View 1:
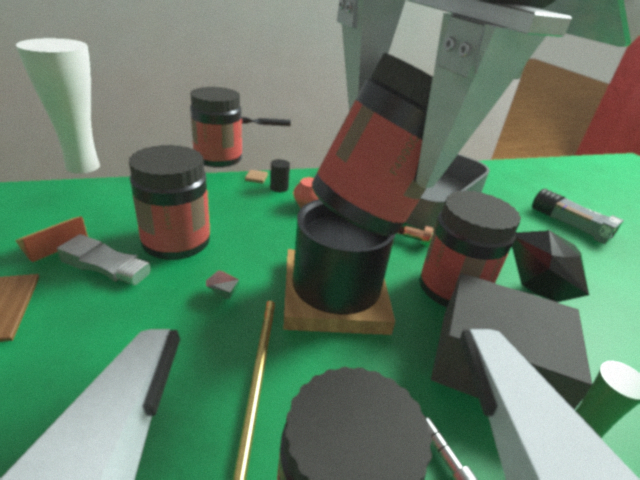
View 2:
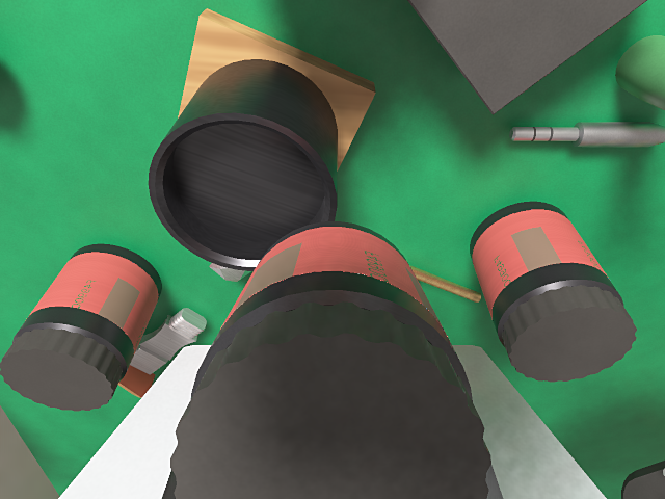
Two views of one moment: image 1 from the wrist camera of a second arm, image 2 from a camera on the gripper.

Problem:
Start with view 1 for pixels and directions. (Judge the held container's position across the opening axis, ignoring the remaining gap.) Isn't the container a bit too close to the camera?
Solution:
Yes

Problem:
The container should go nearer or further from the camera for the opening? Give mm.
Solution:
Further, 36.4 mm.

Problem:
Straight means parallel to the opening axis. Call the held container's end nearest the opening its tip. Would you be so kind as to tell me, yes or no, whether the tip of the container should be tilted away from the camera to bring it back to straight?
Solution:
Yes

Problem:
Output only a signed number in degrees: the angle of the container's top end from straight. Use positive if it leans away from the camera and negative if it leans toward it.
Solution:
14

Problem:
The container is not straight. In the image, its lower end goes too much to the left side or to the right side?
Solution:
left

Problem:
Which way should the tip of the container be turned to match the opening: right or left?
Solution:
Right
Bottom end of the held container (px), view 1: x=353, y=209
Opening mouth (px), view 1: x=346, y=221
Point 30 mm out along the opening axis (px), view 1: x=353, y=180
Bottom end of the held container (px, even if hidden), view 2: x=333, y=302
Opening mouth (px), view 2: x=243, y=202
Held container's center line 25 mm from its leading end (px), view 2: x=332, y=337
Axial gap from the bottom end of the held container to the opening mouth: 31.1 mm
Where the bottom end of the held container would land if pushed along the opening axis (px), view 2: x=334, y=242
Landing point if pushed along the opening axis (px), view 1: x=345, y=254

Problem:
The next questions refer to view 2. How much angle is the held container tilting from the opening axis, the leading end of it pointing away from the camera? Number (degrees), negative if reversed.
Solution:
24

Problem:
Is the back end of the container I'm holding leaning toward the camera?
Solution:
Yes.

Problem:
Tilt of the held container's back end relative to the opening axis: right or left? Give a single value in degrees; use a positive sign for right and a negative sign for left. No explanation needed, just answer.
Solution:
-4

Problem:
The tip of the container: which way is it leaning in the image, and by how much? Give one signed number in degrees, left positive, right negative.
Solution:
-4°
